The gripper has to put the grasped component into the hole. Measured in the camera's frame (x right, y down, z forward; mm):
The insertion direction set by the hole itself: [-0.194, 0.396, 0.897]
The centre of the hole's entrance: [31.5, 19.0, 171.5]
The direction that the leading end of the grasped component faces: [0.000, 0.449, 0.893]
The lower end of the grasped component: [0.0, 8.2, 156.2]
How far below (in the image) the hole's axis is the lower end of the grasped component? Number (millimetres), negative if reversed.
-3.7

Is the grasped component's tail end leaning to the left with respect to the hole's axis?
yes

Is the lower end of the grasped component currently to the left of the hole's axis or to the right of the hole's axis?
left

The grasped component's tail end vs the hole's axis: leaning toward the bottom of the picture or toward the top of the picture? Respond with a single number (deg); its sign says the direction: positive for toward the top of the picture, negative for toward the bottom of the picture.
3
